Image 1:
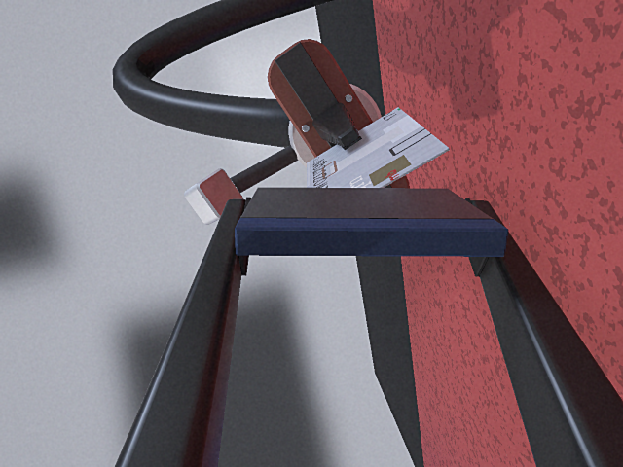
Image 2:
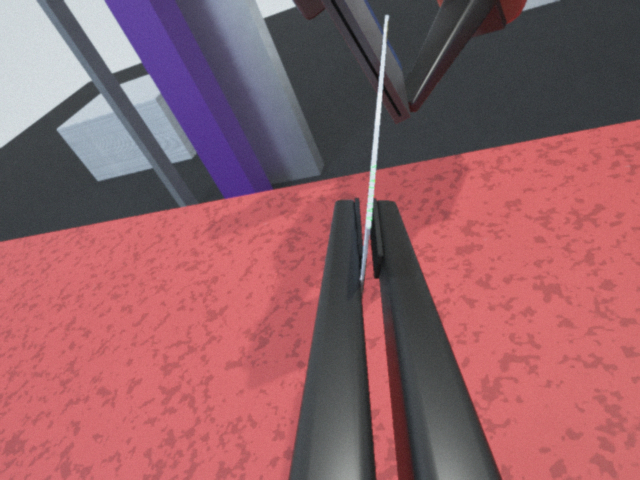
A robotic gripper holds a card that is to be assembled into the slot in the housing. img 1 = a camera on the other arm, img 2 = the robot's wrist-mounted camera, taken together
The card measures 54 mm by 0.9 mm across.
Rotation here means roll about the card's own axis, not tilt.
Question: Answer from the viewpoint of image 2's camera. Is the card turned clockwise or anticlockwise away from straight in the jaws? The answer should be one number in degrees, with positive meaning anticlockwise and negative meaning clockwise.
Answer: +2

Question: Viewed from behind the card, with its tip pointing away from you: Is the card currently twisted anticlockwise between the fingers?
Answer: yes

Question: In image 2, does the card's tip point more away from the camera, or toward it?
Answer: away

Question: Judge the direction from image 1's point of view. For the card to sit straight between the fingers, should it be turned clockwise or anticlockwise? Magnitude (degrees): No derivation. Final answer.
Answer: 2° anticlockwise
